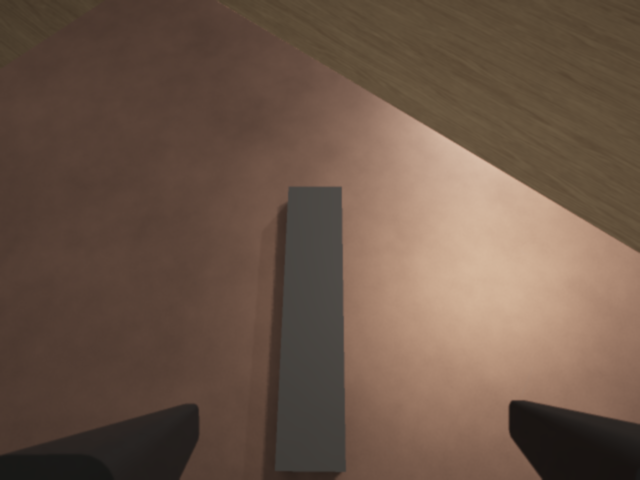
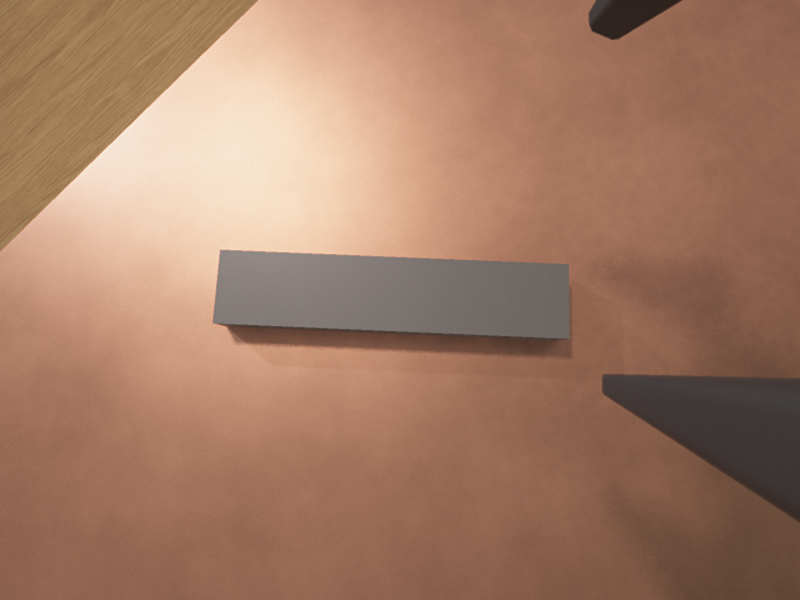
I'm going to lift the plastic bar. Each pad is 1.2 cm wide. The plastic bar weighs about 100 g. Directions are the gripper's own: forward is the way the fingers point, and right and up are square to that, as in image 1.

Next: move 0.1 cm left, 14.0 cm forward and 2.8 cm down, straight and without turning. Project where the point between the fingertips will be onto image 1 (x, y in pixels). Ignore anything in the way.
(336, 373)

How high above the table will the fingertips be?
-2.7 cm

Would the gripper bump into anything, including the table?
Yes.

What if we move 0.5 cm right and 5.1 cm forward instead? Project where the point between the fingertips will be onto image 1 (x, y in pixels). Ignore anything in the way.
(356, 372)

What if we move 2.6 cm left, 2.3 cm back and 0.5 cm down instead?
(265, 475)

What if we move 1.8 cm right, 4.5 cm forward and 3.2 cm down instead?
(389, 448)

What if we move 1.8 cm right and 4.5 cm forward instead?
(387, 376)

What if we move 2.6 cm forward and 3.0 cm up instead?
(347, 316)

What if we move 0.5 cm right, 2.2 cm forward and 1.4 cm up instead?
(361, 359)
